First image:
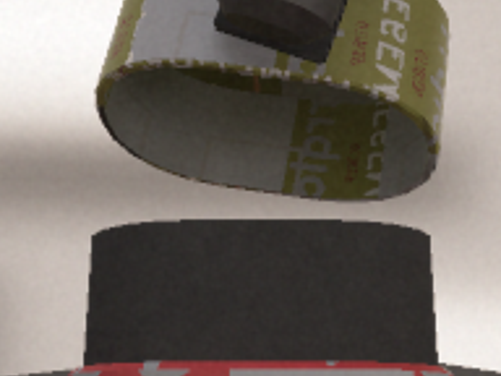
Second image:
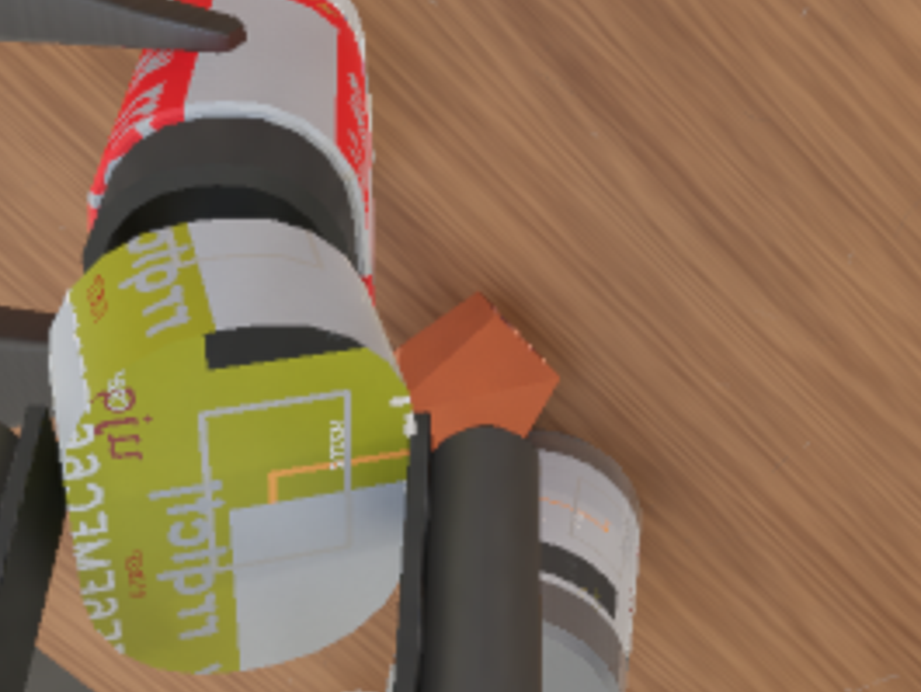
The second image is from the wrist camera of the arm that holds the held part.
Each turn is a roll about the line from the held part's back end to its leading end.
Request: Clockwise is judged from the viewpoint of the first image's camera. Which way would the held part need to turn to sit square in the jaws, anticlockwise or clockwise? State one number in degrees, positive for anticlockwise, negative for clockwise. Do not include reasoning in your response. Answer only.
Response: -2

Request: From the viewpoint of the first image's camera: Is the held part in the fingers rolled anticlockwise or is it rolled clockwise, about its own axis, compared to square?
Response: Anticlockwise

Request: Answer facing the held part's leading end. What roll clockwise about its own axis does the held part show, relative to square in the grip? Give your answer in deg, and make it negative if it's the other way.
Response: -2
